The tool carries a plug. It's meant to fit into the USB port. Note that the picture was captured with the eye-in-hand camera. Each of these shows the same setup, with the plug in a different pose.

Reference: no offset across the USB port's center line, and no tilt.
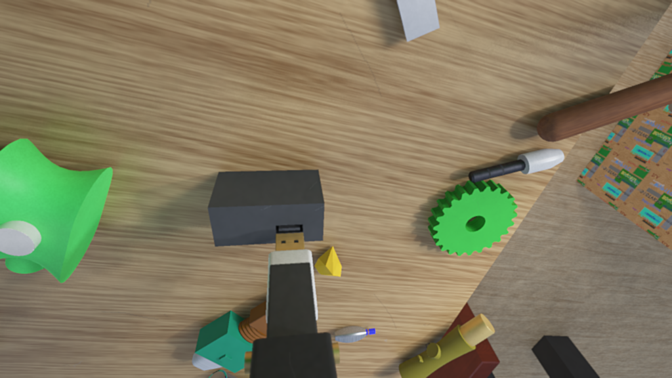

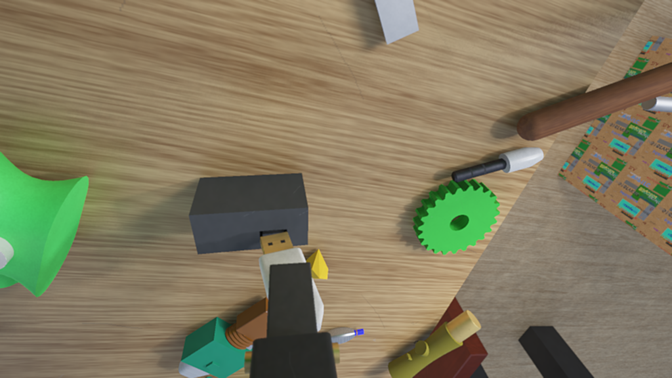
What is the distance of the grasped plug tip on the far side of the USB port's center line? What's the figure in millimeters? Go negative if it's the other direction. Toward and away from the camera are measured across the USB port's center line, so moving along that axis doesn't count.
-2

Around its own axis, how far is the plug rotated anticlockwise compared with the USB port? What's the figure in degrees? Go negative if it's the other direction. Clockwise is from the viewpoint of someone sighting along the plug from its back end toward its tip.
0
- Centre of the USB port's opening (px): (273,234)
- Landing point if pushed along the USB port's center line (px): (273,230)

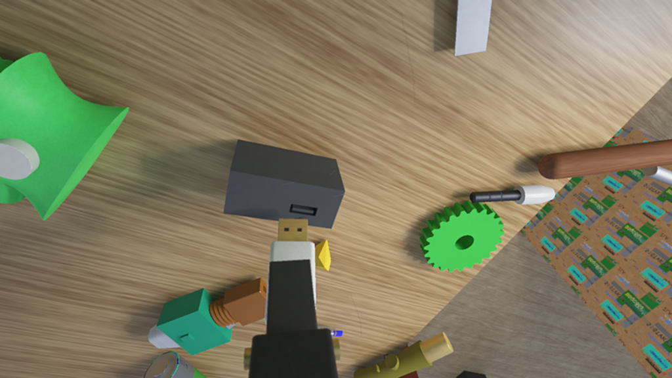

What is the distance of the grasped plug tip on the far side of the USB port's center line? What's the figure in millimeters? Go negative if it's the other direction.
-1

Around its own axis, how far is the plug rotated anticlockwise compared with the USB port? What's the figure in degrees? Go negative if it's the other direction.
11
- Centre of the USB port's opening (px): (303,210)
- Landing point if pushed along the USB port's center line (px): (292,209)

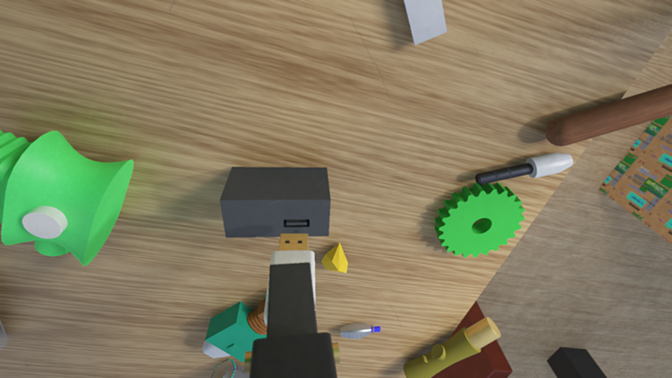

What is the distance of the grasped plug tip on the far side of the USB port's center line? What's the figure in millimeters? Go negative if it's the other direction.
-1

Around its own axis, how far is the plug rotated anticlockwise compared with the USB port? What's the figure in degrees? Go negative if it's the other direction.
0
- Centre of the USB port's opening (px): (296,223)
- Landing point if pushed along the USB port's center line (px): (294,220)

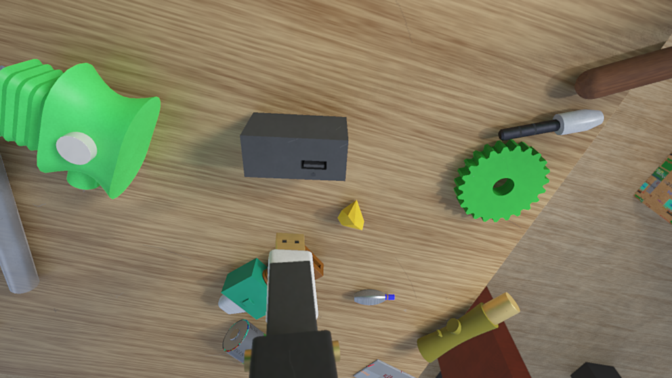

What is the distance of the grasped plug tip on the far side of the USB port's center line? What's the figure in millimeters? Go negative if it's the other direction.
22

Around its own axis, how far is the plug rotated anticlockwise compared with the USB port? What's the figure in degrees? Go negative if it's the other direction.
-8
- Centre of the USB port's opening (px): (313,165)
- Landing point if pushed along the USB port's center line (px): (295,201)

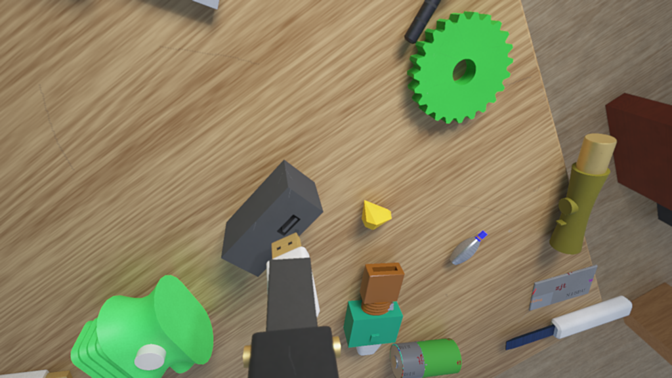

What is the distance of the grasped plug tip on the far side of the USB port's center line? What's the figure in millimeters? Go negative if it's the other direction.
0

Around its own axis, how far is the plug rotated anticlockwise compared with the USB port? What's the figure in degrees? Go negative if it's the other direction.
-24
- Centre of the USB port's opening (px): (288,225)
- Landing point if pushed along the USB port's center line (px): (284,226)

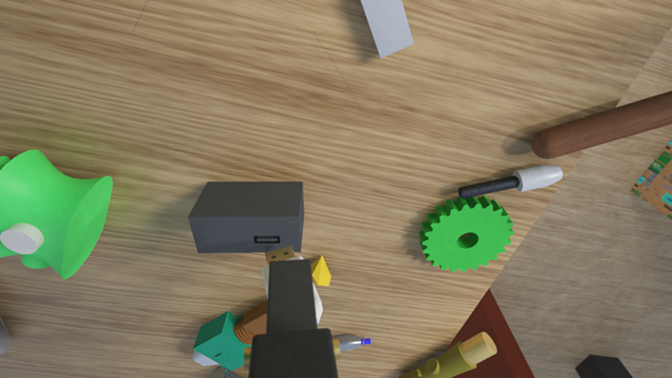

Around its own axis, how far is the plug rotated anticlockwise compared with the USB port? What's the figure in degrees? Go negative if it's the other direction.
7
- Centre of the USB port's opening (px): (266,239)
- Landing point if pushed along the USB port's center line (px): (281,239)

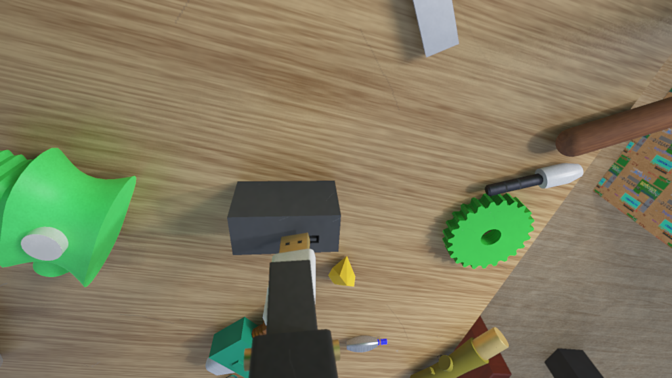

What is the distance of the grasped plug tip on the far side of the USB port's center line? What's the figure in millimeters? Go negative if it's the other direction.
-4

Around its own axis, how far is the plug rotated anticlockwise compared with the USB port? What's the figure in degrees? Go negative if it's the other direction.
12
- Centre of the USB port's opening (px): (305,239)
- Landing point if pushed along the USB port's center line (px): (295,232)
